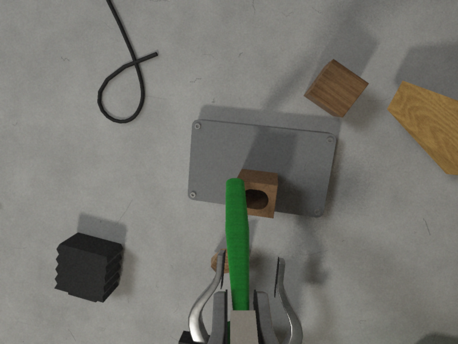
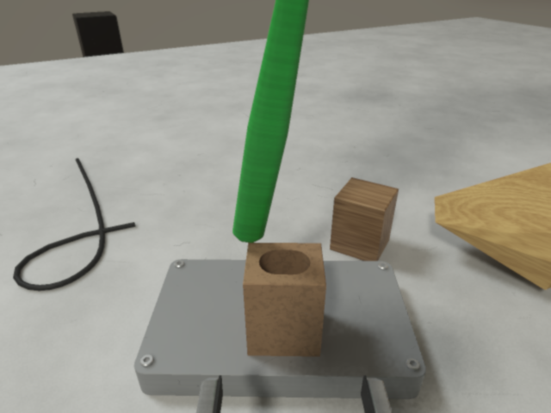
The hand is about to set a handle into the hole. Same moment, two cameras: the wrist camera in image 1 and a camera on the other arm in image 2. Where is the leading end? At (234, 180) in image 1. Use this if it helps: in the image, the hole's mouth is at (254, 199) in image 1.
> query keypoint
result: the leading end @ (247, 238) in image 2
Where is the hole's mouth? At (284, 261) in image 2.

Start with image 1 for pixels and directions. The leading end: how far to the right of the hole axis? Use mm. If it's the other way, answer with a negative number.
-18.2
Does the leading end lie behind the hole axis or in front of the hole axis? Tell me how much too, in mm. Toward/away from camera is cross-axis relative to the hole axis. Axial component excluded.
8.7 mm in front
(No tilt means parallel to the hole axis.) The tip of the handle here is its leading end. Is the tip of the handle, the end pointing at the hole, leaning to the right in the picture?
No
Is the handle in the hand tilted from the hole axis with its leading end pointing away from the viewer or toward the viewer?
toward
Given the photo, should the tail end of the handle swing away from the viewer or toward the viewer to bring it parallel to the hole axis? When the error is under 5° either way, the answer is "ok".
toward
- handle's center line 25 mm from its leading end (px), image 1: (235, 199)
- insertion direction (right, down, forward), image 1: [0.15, -0.21, 0.96]
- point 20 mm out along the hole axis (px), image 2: (285, 220)
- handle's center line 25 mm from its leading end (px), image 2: (255, 196)
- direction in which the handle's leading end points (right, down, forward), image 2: [-0.17, 0.66, 0.73]
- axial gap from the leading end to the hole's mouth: 2.1 mm
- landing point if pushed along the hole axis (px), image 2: (247, 242)
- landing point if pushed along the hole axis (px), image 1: (235, 180)
